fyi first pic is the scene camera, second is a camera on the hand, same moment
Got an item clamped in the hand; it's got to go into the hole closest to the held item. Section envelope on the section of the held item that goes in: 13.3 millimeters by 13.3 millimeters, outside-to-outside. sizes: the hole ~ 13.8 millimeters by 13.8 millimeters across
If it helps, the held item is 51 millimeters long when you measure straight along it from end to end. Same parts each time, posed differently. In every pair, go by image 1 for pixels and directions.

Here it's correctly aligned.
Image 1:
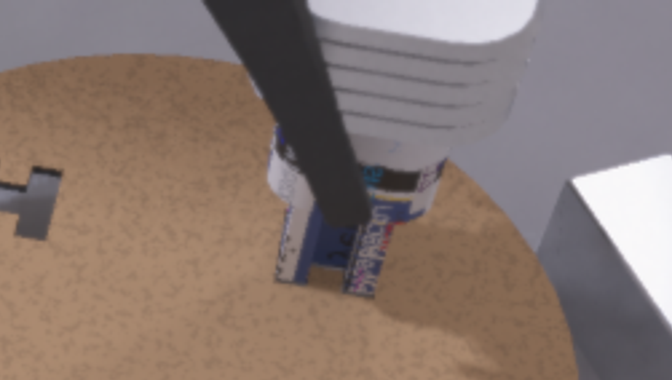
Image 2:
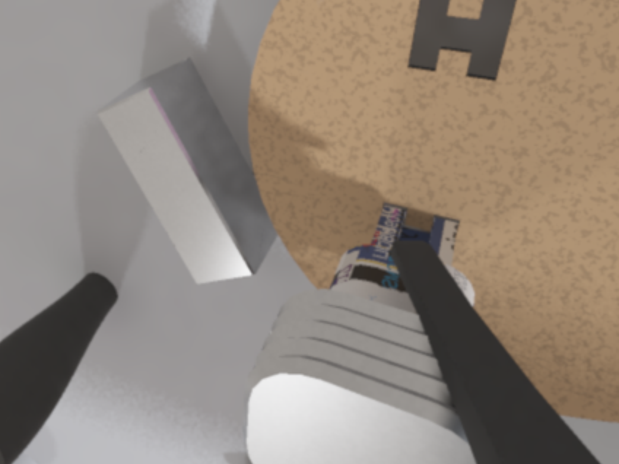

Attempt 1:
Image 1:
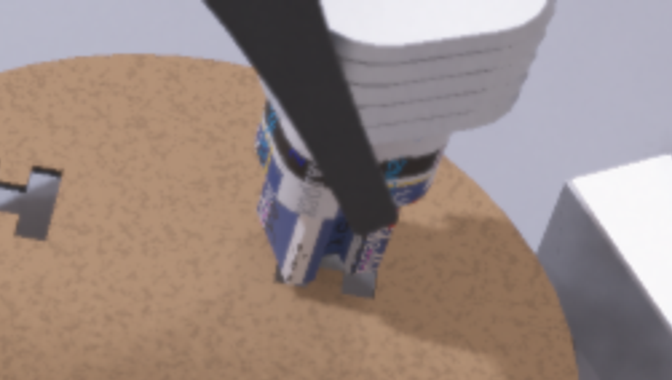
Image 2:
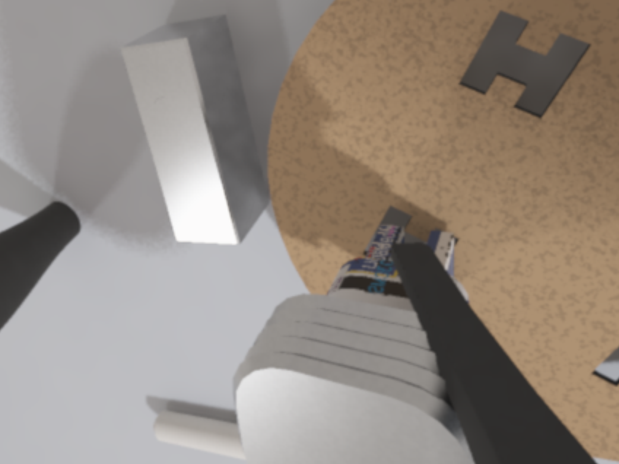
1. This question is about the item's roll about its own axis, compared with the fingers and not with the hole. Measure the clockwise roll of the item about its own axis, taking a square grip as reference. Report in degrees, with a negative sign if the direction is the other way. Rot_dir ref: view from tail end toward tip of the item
-11

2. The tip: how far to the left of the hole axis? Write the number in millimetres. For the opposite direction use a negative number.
2

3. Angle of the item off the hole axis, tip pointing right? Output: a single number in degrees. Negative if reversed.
-3

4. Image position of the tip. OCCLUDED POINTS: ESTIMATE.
[315, 242]

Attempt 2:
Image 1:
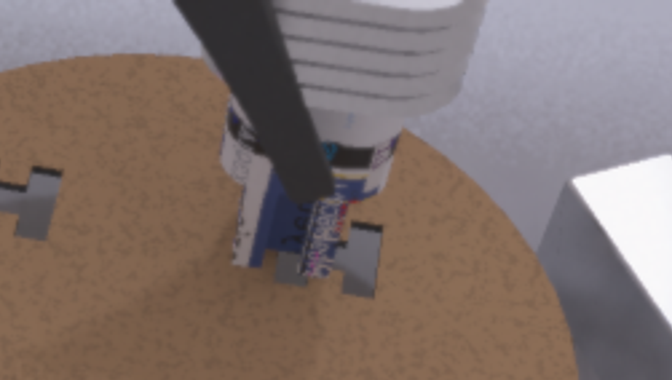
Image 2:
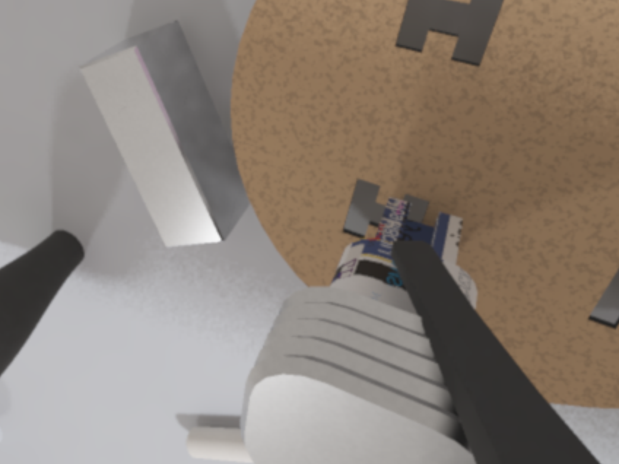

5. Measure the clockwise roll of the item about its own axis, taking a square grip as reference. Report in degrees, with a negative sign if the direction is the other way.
4

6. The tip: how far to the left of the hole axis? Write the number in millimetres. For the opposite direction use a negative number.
7

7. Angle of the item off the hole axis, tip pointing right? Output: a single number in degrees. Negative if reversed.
0

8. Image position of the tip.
[283, 238]

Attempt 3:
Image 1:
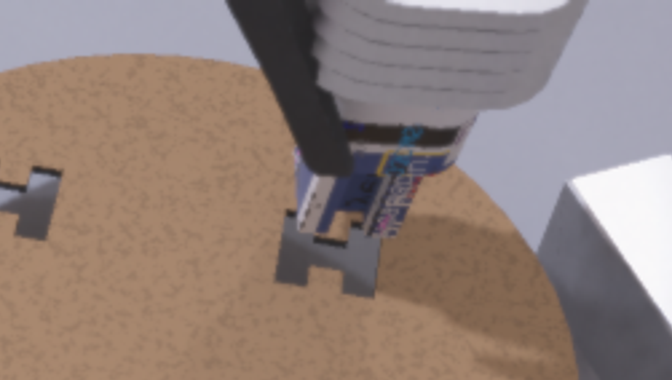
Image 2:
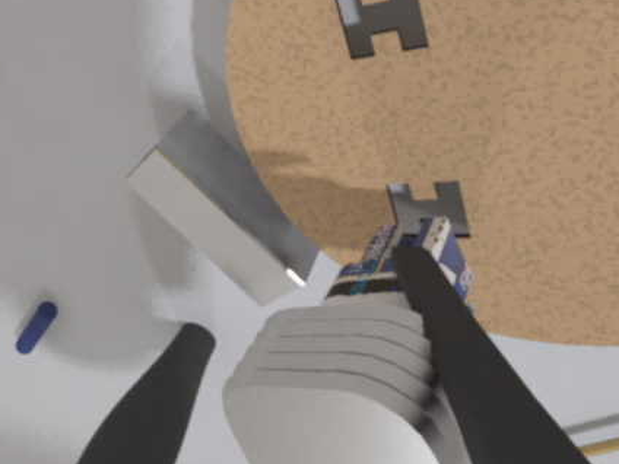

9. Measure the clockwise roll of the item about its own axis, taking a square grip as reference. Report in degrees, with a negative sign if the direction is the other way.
-31

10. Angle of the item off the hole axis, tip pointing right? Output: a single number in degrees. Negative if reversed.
-4

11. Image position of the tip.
[343, 197]

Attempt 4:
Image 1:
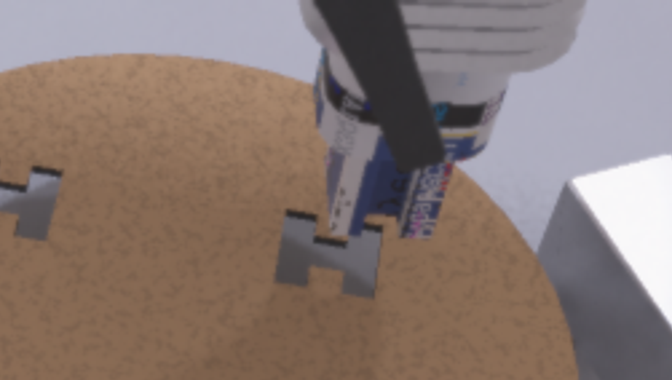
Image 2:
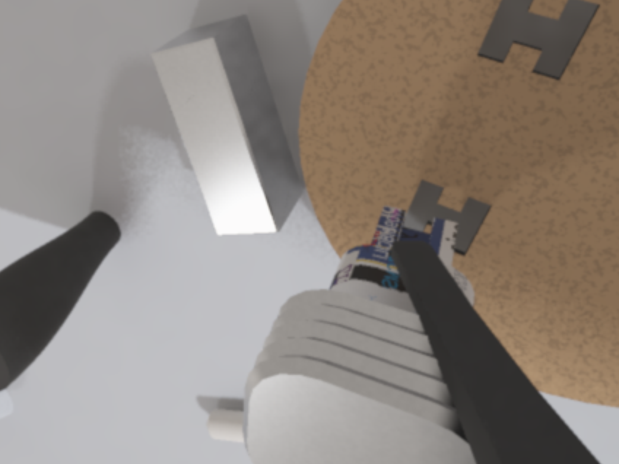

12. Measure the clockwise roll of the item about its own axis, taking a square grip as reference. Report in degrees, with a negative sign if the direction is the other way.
0

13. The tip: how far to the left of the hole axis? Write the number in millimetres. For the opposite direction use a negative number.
-4

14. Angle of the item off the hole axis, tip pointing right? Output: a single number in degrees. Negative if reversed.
1

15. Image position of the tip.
[376, 202]

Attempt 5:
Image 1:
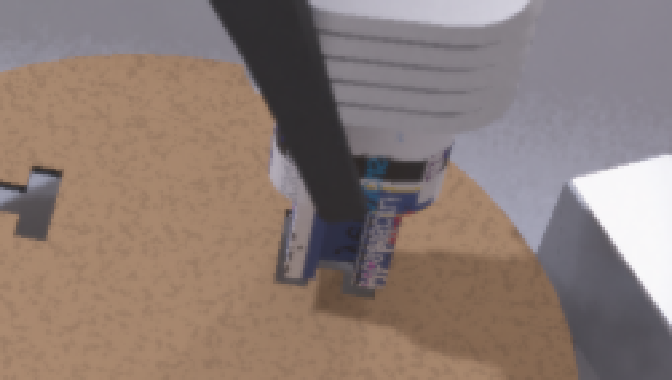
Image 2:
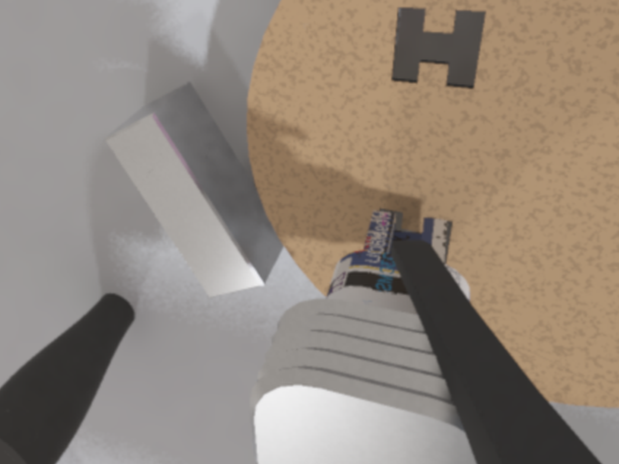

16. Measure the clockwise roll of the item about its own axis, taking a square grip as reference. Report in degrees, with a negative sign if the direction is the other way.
-6

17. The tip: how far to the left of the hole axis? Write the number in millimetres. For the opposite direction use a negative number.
-1

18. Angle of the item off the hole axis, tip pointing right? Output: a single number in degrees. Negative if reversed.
2

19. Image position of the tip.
[336, 247]
